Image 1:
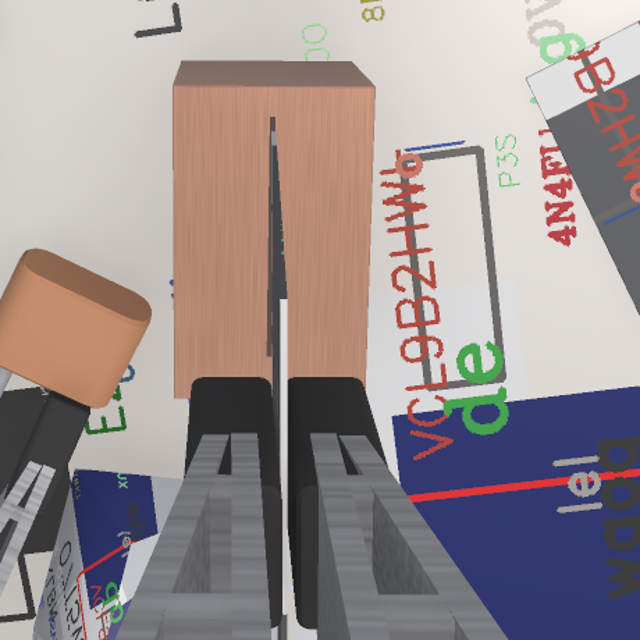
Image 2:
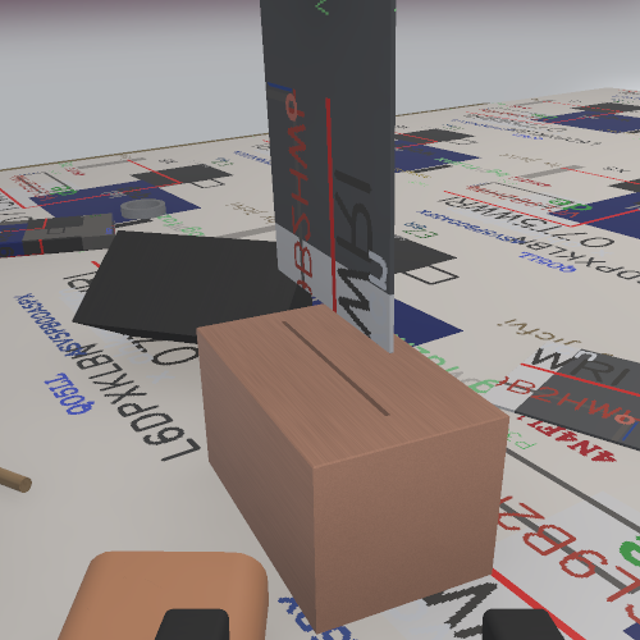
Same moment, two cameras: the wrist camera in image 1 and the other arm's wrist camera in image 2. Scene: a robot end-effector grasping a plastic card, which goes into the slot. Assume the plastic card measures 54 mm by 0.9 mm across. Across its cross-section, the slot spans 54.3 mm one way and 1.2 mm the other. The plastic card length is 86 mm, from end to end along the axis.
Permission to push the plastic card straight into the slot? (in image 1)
Yes. It's lined up and straight, so slide it straight in.
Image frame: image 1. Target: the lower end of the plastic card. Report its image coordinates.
[273, 261]
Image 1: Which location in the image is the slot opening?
[270, 239]
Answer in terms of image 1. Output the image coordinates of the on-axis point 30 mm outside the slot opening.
[278, 290]
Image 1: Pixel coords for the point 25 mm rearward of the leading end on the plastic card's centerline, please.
[275, 310]
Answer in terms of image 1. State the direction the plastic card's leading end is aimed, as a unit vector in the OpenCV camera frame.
[0.07, -0.19, 0.98]
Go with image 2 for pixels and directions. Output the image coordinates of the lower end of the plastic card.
[328, 306]
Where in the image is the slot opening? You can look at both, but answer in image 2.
[329, 362]
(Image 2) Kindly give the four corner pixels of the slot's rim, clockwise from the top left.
[282, 323], [287, 322], [388, 412], [382, 413]
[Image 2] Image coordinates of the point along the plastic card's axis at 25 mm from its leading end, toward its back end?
[324, 193]
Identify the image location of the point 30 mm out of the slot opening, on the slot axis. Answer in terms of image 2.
[327, 234]
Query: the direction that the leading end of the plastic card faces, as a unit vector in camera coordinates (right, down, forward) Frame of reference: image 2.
[0.06, 0.87, 0.48]
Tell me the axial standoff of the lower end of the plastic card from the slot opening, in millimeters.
14 mm
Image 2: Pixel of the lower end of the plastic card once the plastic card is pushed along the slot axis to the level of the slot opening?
[329, 362]
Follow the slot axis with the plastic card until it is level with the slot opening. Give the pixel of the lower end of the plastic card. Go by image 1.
[270, 240]
